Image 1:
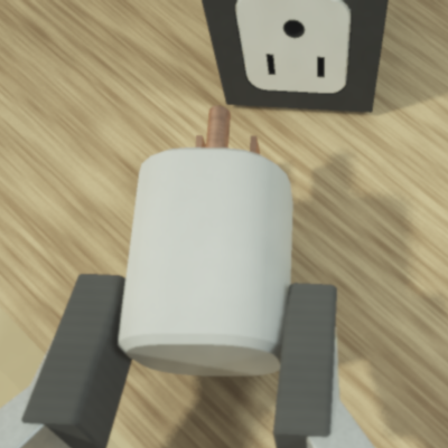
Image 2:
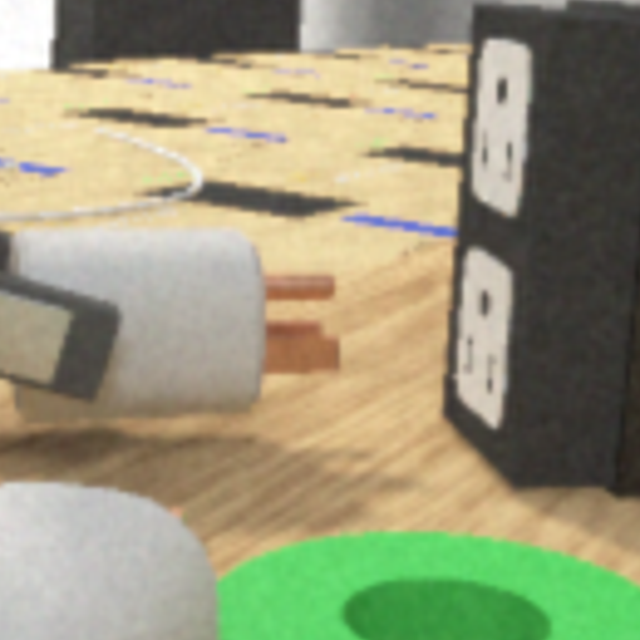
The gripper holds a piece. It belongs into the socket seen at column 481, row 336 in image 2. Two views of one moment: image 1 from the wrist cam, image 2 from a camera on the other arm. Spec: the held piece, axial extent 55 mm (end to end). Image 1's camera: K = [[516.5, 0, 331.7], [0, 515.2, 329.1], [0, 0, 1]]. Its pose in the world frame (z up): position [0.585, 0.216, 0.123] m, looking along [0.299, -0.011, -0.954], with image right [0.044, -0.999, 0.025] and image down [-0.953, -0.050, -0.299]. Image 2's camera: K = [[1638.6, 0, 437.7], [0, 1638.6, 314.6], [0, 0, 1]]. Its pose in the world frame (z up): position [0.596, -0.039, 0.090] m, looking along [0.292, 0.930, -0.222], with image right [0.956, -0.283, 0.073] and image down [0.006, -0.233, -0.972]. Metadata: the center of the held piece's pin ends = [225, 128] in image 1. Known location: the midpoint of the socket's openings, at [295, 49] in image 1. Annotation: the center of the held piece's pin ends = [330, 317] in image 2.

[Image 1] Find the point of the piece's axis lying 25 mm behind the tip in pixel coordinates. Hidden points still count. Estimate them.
[217, 226]
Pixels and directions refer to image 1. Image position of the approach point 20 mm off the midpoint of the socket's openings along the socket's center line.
[289, 117]
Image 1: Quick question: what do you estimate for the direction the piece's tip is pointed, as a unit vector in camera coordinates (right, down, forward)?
[0.00, -0.96, 0.28]
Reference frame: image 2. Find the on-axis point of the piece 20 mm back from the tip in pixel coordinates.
[221, 320]
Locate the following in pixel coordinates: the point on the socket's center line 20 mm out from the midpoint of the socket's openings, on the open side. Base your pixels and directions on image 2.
[372, 336]
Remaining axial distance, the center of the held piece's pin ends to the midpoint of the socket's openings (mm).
24 mm
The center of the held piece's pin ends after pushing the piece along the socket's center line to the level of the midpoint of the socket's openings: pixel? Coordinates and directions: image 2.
[457, 318]
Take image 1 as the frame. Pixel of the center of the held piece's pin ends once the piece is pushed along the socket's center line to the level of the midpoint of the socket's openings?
[235, 47]
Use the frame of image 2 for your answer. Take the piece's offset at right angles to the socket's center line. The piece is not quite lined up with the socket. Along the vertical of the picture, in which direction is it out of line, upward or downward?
Upward
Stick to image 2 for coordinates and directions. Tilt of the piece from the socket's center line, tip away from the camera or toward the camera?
away
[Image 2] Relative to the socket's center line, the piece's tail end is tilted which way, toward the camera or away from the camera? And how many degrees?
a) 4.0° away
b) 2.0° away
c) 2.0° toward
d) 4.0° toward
c
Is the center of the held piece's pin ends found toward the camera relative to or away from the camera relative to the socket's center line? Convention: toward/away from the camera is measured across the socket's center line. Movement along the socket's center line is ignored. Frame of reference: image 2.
away
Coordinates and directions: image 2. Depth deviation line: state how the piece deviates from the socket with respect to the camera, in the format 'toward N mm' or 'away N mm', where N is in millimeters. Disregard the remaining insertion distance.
away 14 mm
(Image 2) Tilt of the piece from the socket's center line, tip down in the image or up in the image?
up
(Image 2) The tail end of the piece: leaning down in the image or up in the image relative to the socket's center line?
down
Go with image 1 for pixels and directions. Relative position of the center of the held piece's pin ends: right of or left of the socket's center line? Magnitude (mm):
left, 14 mm
